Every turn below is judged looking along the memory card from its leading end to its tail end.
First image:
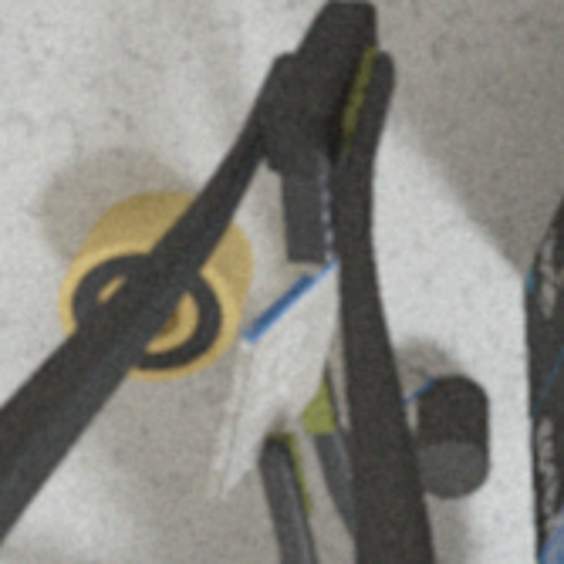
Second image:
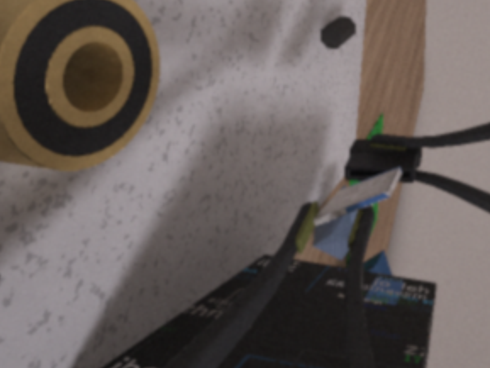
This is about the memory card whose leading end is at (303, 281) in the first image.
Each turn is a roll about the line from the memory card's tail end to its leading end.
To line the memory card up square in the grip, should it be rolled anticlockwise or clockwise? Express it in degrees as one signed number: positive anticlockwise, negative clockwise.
23
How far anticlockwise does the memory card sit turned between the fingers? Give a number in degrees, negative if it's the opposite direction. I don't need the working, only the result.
-23
